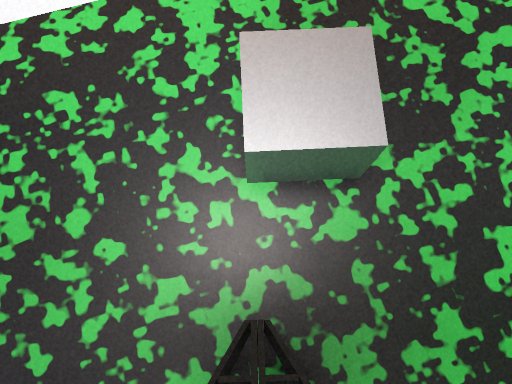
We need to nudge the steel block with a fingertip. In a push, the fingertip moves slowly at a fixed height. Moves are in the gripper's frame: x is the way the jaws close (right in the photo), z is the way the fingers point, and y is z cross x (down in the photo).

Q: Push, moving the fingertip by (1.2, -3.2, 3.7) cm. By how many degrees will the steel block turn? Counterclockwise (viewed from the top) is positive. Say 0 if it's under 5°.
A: 0

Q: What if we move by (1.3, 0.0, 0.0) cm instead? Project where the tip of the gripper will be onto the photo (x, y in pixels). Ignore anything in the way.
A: (307, 325)
